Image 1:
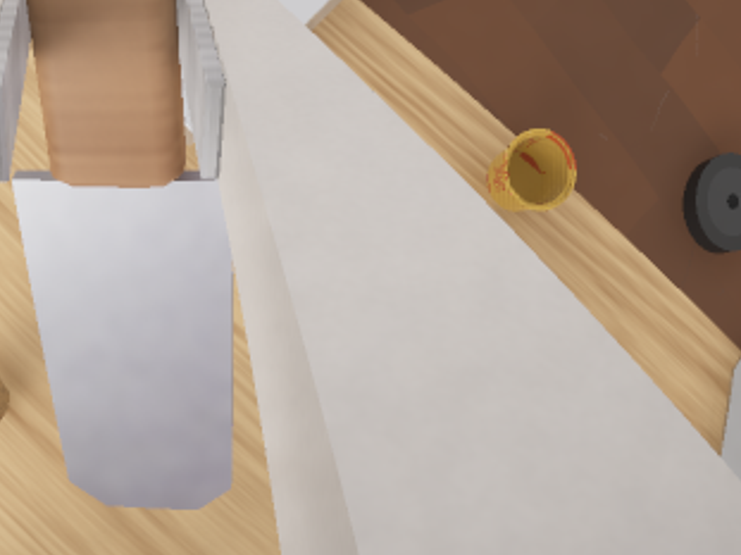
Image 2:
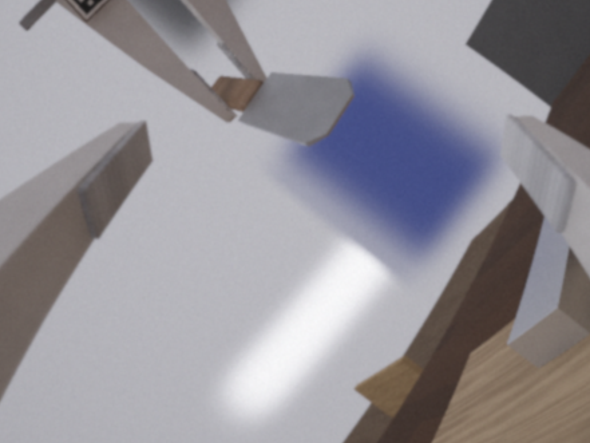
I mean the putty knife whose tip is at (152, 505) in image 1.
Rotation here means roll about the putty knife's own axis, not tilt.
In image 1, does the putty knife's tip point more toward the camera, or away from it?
Away
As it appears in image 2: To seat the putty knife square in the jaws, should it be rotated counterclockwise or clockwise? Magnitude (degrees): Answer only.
Clockwise, 9.0°
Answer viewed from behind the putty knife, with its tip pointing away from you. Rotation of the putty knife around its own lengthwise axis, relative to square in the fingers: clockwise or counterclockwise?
Clockwise
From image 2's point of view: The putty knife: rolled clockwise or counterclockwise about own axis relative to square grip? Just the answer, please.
Counterclockwise
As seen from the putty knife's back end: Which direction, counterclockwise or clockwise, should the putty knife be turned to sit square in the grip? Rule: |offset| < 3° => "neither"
Counterclockwise
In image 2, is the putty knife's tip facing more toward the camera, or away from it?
Toward
